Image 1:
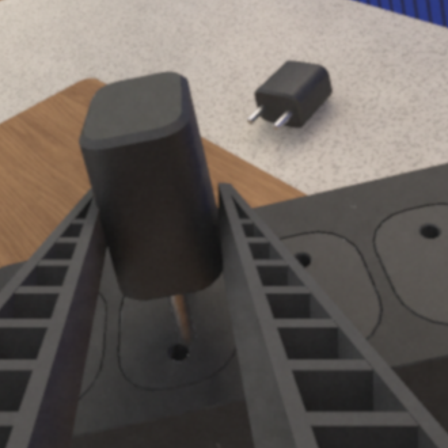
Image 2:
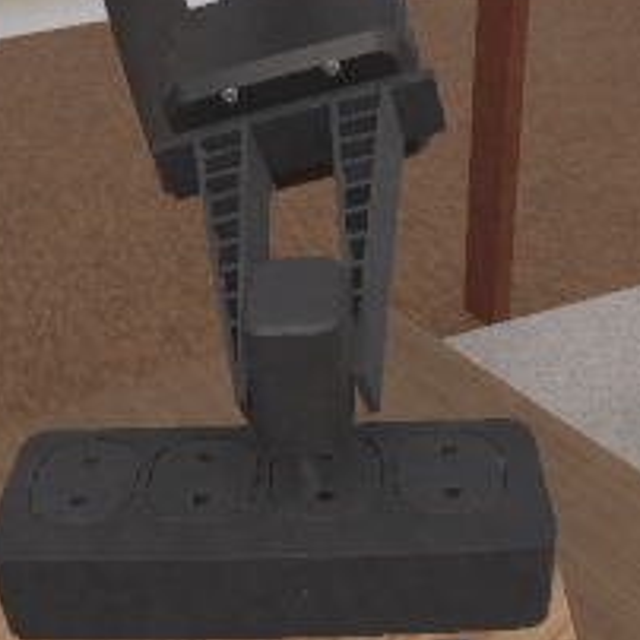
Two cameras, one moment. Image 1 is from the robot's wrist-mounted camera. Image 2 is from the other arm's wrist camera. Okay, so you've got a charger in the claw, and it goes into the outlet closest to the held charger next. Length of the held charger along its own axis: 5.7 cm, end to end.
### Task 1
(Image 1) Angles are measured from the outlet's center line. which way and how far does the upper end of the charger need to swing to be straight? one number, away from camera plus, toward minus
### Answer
-5°
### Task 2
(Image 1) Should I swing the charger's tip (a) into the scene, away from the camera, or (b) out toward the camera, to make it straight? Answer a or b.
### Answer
a
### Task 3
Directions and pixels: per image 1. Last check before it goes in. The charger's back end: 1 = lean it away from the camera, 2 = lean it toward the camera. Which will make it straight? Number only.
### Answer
2
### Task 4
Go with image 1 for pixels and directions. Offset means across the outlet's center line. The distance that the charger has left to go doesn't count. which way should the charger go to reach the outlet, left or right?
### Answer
left
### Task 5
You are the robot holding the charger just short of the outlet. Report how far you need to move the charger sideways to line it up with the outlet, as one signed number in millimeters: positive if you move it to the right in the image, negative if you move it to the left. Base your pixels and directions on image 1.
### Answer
-3.0 mm
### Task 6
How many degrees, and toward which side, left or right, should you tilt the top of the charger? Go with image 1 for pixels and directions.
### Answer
3 degrees, left
